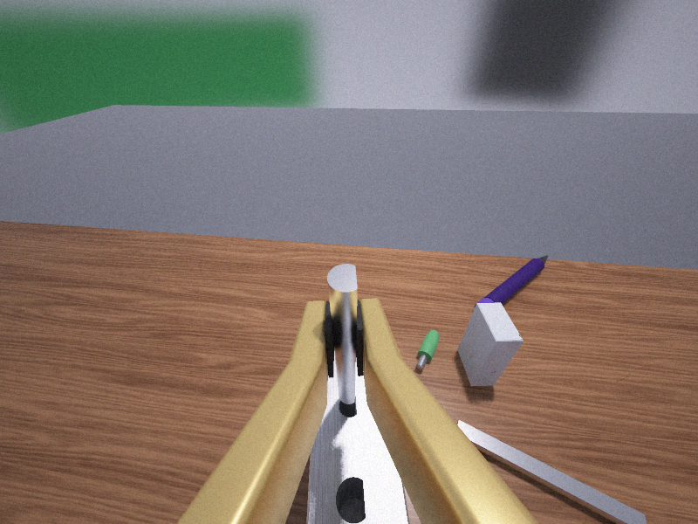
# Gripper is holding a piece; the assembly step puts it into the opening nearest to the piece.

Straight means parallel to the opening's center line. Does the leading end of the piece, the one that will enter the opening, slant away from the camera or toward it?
away
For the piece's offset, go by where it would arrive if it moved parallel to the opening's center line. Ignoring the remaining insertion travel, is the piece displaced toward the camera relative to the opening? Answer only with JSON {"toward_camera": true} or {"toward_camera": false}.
{"toward_camera": false}
